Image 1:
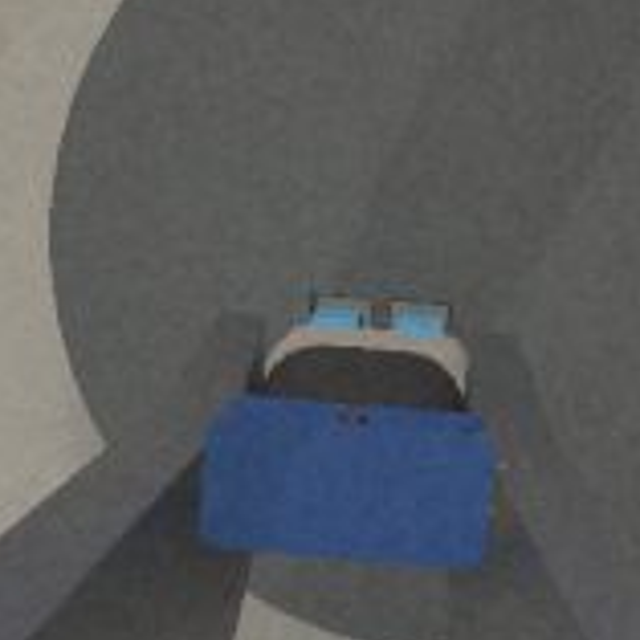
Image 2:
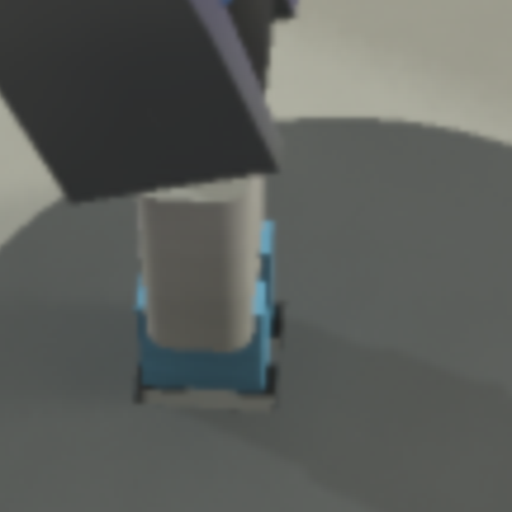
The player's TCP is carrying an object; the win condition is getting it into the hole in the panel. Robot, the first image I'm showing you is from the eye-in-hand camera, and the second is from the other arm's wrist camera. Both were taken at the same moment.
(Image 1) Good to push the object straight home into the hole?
Yes. It's lined up and straight, so slide it straight in.
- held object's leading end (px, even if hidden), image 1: (375, 370)
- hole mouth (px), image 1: (376, 368)
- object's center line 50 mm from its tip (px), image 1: (358, 440)
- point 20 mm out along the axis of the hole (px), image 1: (370, 390)
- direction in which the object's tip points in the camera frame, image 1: [0.02, -0.14, 0.99]
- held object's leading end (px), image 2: (209, 344)
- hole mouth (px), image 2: (210, 351)
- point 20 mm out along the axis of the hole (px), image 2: (205, 241)
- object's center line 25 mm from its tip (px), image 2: (202, 202)
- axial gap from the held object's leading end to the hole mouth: 0.14 cm
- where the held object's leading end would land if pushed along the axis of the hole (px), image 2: (209, 351)
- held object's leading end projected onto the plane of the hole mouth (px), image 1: (376, 369)

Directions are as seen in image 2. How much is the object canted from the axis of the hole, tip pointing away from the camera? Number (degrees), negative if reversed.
0
